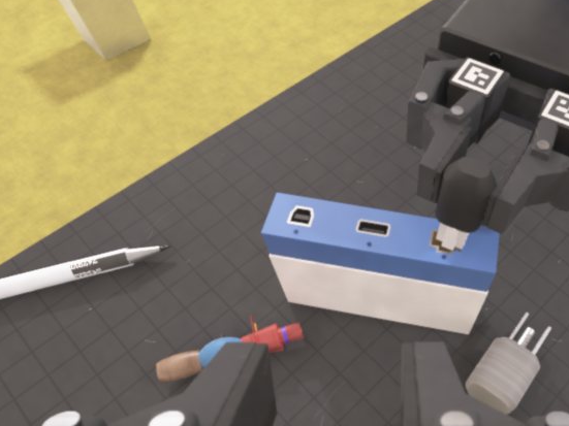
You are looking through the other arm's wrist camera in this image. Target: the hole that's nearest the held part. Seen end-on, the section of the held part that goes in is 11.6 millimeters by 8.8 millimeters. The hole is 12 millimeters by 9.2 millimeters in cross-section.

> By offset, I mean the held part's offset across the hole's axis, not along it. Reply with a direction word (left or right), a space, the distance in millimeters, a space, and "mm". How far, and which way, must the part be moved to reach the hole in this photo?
left 1.9 mm
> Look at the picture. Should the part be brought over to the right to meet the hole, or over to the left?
left
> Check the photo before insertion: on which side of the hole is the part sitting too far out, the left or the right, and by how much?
The right, 1.9 mm
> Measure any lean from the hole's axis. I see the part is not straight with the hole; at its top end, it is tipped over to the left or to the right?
It is tipped to the right.
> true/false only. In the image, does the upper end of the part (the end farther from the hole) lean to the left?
false
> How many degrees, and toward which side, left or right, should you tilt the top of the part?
2 degrees, left
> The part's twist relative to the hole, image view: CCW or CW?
CW
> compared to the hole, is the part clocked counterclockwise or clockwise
clockwise
